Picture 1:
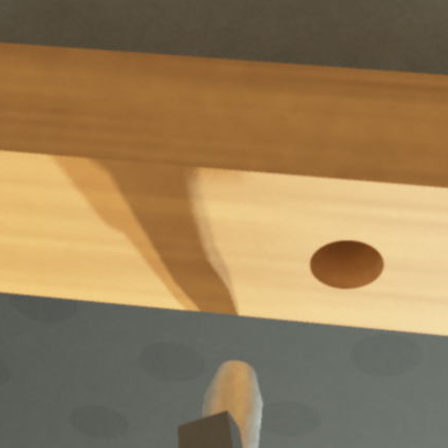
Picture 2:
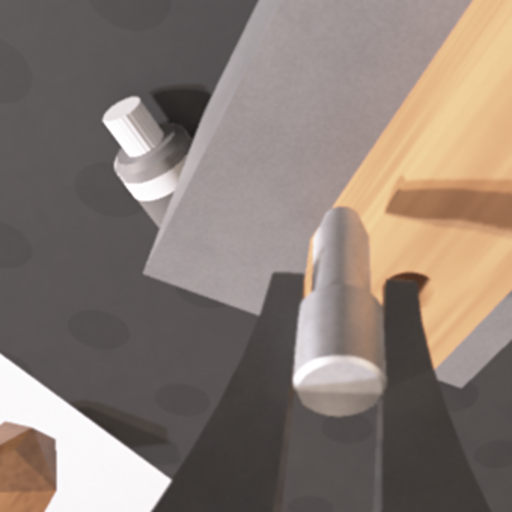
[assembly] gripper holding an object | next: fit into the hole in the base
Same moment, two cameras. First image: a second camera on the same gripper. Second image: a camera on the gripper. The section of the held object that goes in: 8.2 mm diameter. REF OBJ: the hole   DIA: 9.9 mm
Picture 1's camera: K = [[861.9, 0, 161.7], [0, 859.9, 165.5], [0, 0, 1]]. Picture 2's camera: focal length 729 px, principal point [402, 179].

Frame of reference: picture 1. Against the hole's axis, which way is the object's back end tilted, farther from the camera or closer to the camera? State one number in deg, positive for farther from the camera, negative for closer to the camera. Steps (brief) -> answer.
If it were straight, the object would be seen about 55° from end-on
It's seen about 53° from end-on
Its back end leans 55 - 53 = 2° closer to the camera, so its tip points farther from the camera
So: -2

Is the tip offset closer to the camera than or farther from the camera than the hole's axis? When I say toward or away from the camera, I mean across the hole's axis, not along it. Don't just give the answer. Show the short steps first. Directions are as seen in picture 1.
Picture 1: tip at [236, 372], hole at [346, 265]
Picture 2: tip at [342, 219], hole at [409, 291]
Let g be the gap along the axis, d the offset away from picture 1's camera, and s the offset to the right in picture 1
s ≈ -15.1 mm
In picture 1 it looks 15.1 mm out along the axis: 0.74 g + 0.67 d + 0.06 s = 15.1
In picture 2 it looks -11.0 mm out along the axis: 0.73 g - 0.29 d + 0.62 s = -11.0
Solving: g = 5.0 mm, d = 18.3 mm
So: Farther

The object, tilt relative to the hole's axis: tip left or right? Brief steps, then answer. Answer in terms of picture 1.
Tip at [236, 372]
10 mm back along its center line: [229, 431]
If it were straight, that would be at [233, 433]
The difference has a component of 3.6 px left
At about 7.26 px/mm, that's 3.6 / 7.26 = 0.5 mm
Its back end leans asin(0.5 / 10) = 3° that way, so its tip points right
So: Right
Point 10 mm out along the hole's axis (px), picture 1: [349, 324]
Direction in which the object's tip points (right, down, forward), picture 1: [0.17, -0.63, 0.75]
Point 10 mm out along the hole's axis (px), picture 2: [410, 336]
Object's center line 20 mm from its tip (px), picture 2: [340, 317]
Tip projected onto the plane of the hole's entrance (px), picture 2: [344, 198]
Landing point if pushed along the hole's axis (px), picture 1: [238, 344]

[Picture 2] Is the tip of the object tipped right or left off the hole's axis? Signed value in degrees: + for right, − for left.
-3

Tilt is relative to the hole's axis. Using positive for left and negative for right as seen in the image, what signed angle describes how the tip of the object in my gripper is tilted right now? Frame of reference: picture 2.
3°
